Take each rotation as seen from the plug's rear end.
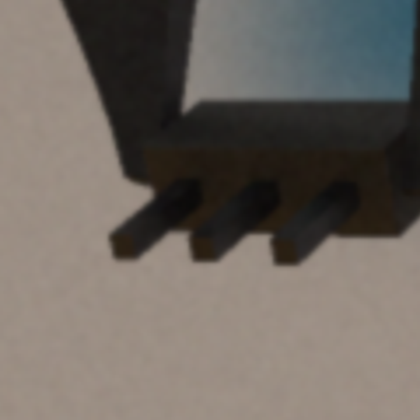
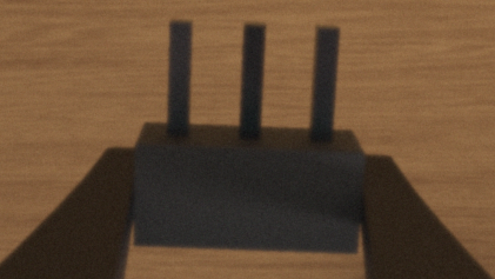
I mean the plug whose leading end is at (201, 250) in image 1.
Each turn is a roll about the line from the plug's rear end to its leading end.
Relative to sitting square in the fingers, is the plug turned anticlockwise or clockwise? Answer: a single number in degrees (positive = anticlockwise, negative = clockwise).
-2

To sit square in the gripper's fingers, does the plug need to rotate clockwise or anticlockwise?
Anticlockwise
